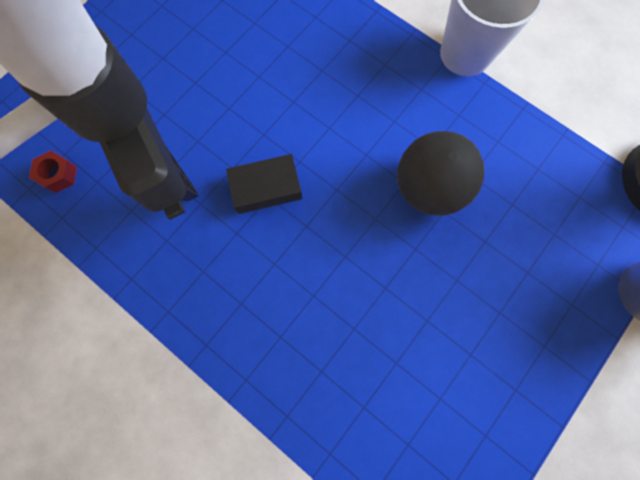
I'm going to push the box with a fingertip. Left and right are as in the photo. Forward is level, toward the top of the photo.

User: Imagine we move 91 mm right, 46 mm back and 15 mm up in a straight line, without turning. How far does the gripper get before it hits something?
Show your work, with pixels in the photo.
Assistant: Path of the gripper's tip: (191, 195) to (285, 238)
Height above the table: 5 mm to 20 mm
After 45 mm, a finger hits the box at (234, 207).
Answer: About 45 mm
